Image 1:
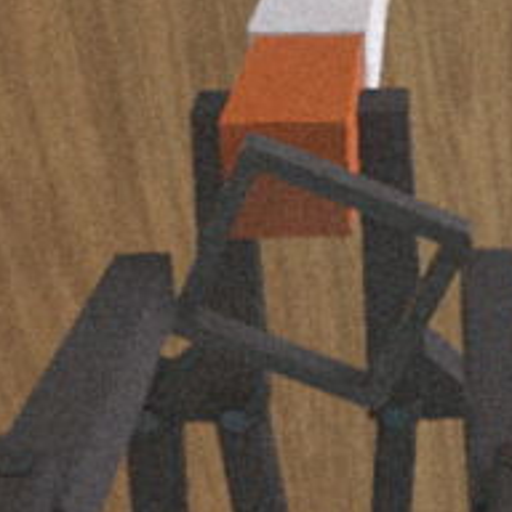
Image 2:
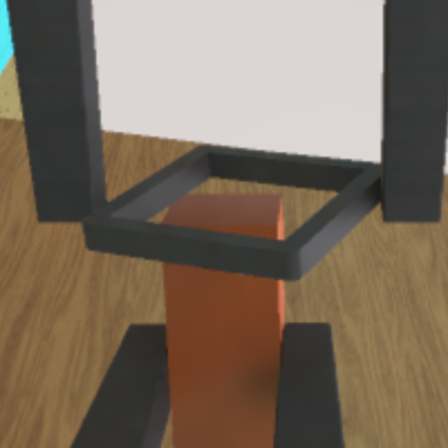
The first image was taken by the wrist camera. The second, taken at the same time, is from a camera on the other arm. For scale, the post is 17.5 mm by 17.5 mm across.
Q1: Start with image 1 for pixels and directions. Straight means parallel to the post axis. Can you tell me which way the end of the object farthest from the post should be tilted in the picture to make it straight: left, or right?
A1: Right
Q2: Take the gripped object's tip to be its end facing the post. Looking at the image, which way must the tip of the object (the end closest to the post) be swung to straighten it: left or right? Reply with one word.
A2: left
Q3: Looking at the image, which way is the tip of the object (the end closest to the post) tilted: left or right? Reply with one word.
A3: right
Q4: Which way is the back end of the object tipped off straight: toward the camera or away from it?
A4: The back end is tipped away from the camera.
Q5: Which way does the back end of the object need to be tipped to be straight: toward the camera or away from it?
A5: The back end needs to be tipped toward the camera.
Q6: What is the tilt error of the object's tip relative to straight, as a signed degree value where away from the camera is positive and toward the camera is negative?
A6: -6.4°
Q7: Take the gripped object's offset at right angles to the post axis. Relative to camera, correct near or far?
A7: Near
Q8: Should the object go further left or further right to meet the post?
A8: left
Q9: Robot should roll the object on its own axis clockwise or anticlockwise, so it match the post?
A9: anticlockwise
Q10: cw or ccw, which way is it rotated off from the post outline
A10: cw
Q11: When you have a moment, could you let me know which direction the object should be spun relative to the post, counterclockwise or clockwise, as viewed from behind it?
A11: Counterclockwise
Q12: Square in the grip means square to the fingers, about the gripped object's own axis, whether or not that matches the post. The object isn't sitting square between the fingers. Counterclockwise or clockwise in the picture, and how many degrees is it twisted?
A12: Clockwise, 24.7°
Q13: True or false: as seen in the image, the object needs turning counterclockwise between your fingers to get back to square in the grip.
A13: True
